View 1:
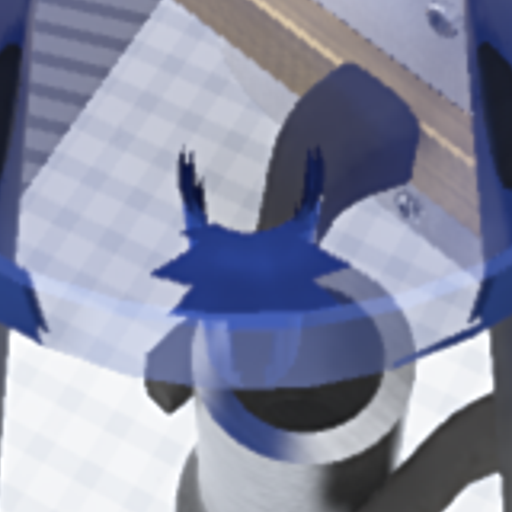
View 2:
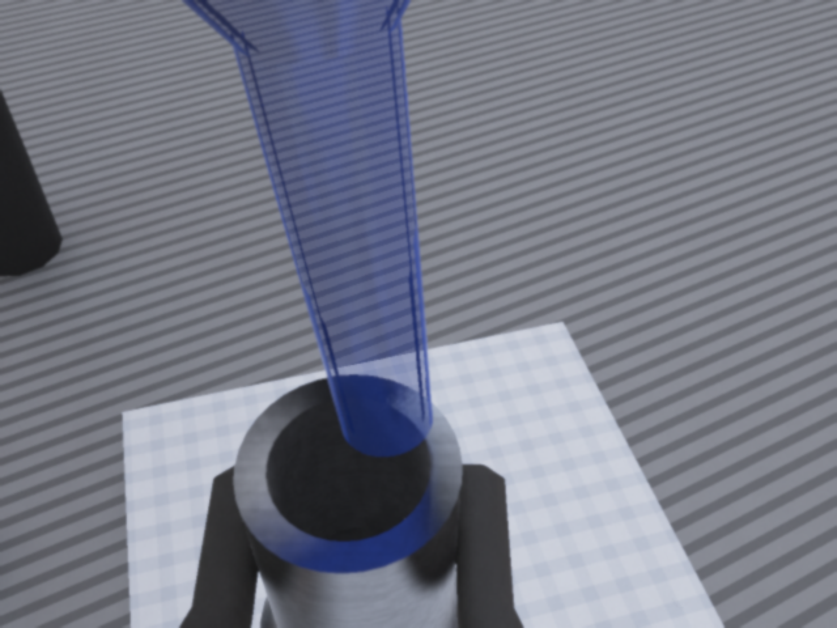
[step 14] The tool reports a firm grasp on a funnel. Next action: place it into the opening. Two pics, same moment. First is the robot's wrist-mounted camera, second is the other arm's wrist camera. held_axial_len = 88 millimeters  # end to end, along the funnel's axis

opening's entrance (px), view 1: (304, 355)
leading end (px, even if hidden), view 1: (252, 342)
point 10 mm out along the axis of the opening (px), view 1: (306, 311)
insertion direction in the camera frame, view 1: [0.00, 0.63, 0.78]
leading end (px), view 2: (387, 419)
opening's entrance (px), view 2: (348, 465)
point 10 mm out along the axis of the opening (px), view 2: (342, 410)
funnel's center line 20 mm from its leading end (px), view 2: (361, 276)
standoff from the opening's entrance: 2.9 mm
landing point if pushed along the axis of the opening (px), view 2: (388, 434)
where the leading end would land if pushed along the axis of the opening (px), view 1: (252, 354)
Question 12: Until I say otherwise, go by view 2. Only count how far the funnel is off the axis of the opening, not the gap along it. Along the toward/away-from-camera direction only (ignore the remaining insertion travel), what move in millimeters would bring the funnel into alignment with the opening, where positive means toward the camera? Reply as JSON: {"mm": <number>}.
{"mm": 3.3}
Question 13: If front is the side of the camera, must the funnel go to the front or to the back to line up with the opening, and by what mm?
To the front, 3.3 mm.
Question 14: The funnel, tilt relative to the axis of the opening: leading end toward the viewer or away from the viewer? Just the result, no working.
toward
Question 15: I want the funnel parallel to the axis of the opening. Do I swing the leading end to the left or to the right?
left
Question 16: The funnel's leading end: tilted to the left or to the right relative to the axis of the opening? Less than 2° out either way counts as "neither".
right
